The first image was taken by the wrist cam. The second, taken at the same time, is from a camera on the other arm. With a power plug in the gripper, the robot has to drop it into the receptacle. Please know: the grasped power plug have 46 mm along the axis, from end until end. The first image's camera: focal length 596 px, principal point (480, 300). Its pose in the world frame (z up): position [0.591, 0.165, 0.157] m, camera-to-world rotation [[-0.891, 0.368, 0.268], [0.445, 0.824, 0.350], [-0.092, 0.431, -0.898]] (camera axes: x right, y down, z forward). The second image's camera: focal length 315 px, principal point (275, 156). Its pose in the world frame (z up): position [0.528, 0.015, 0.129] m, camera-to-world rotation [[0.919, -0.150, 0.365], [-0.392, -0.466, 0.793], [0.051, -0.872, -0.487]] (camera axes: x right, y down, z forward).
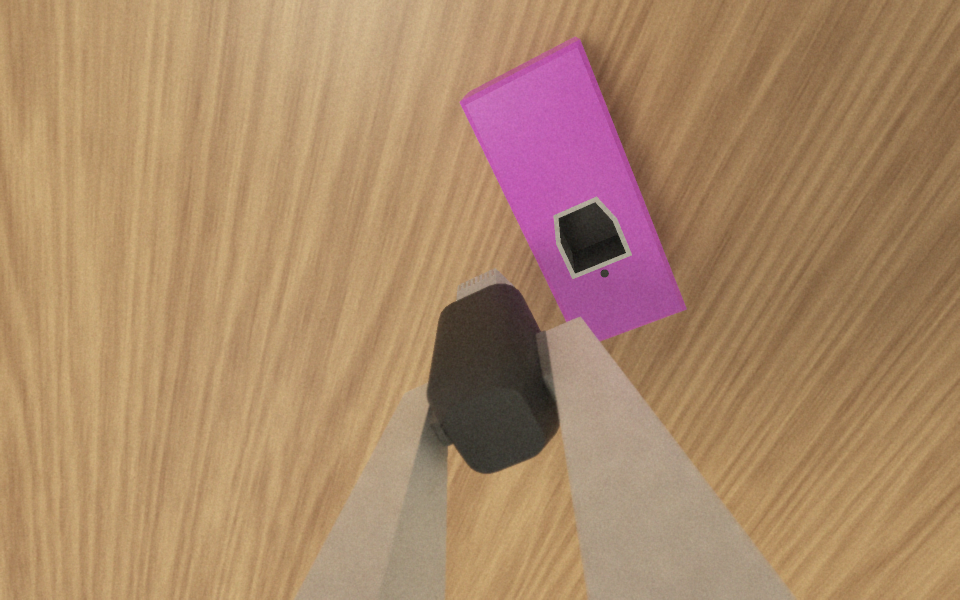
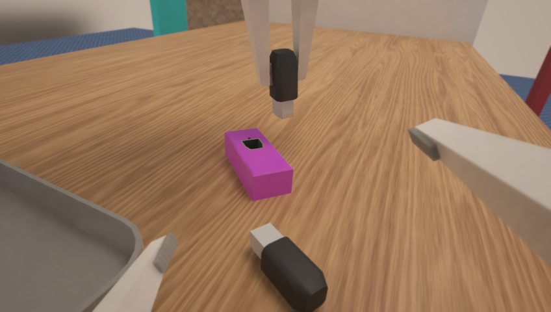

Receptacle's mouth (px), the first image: (588, 237)
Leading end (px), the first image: (491, 303)
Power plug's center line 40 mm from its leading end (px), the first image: (494, 408)
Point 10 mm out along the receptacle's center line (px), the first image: (591, 252)
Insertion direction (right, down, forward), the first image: [0.09, -0.43, 0.90]
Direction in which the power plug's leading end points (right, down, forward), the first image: [0.01, -0.39, 0.92]
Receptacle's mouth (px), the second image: (253, 144)
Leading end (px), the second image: (284, 114)
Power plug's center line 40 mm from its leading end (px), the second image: (282, 60)
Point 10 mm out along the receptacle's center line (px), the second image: (253, 132)
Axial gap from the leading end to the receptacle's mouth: 22.3 mm
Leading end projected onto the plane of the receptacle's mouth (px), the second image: (282, 141)
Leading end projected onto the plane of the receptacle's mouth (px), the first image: (497, 264)
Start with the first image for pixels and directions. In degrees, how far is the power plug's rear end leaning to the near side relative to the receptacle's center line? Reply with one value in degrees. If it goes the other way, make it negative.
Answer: +2
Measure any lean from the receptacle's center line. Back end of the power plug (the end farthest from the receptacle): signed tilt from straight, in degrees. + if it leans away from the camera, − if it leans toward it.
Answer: -2°
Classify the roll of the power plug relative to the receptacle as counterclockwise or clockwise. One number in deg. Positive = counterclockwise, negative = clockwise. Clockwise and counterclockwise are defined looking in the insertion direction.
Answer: 0
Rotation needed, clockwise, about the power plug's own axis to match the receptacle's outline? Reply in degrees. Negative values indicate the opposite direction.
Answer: 0
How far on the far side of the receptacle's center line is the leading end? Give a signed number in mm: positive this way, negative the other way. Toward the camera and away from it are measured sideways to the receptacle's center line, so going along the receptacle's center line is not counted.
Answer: +6.7
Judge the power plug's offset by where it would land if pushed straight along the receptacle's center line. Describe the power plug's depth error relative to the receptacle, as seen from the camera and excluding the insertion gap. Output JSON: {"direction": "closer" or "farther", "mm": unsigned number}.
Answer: {"direction": "farther", "mm": 6.7}
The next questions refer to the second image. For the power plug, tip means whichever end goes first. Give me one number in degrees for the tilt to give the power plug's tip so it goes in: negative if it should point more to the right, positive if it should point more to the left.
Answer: +5°
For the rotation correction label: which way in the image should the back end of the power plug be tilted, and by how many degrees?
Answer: Right, 5°
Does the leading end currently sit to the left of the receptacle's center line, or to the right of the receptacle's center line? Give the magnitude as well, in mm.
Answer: Right, 21.9 mm
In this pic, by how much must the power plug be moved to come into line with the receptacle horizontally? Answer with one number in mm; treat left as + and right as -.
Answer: +21.9 mm
